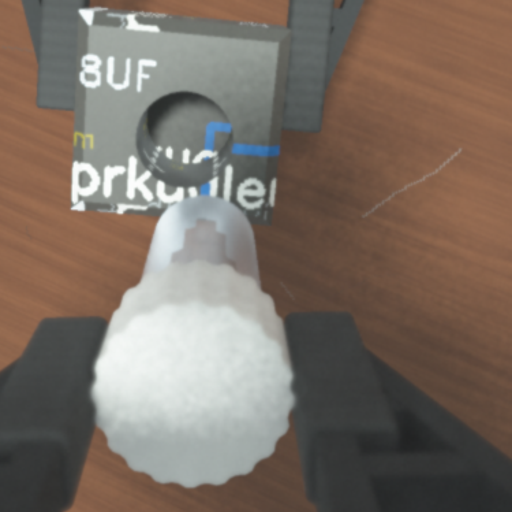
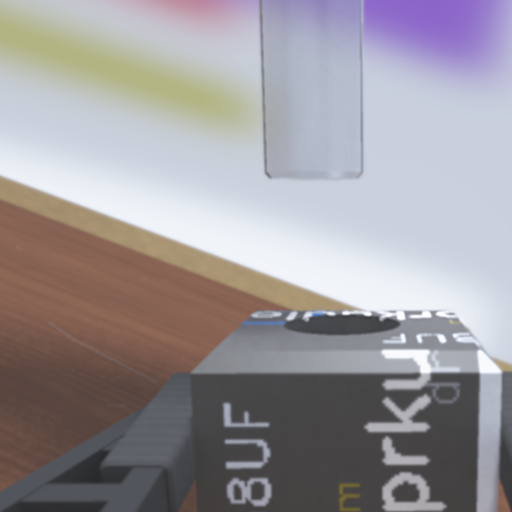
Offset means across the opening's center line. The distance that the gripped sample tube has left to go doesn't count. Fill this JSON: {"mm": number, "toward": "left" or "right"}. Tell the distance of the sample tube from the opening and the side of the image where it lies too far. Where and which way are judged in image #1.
{"mm": 4, "toward": "right"}
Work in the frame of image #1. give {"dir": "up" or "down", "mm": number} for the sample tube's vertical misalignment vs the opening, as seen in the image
{"dir": "down", "mm": 14}
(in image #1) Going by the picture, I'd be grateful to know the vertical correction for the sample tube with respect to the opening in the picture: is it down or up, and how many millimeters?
Up, 14 mm
